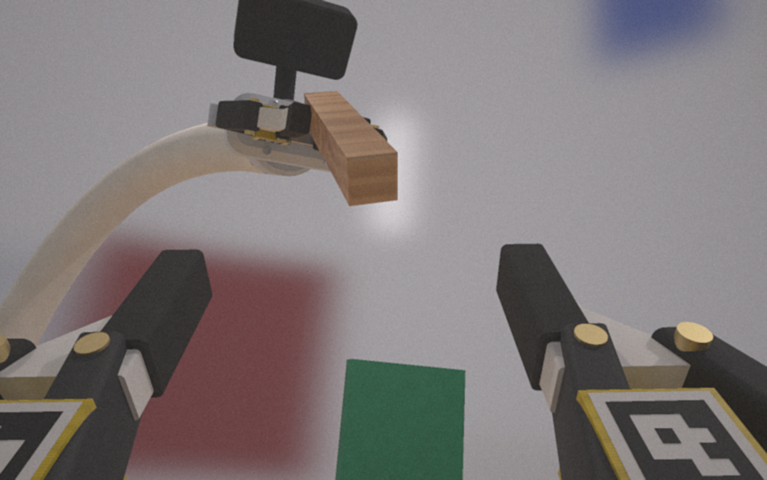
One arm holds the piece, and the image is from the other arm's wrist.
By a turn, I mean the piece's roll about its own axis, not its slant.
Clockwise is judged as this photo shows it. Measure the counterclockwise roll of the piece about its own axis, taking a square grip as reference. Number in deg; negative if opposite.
17
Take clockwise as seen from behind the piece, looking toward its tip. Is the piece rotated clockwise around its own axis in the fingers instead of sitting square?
yes
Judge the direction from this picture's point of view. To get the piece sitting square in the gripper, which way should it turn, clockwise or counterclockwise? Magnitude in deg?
clockwise, 17°
